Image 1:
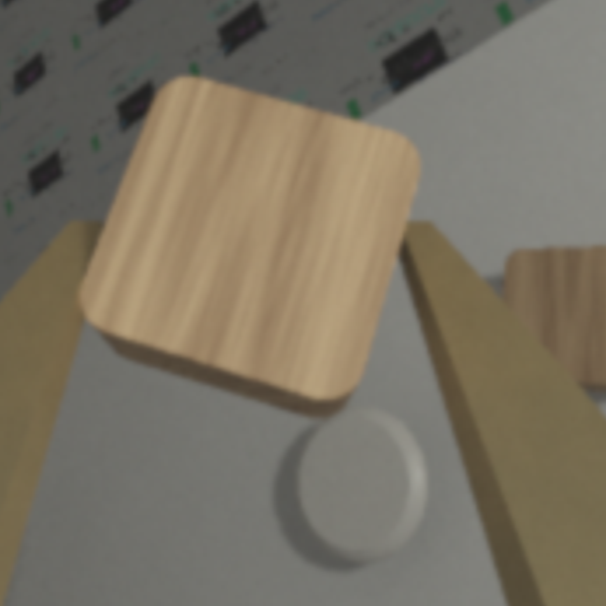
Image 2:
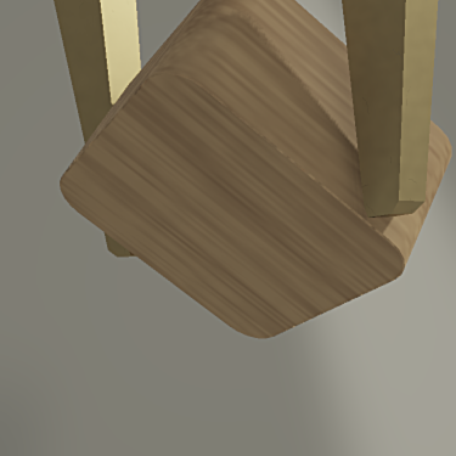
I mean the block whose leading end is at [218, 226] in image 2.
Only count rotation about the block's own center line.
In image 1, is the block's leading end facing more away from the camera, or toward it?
Away
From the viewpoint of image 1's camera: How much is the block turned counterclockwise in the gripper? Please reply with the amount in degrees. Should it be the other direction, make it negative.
-18
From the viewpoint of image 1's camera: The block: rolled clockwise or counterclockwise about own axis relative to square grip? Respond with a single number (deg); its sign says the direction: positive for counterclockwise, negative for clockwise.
-18
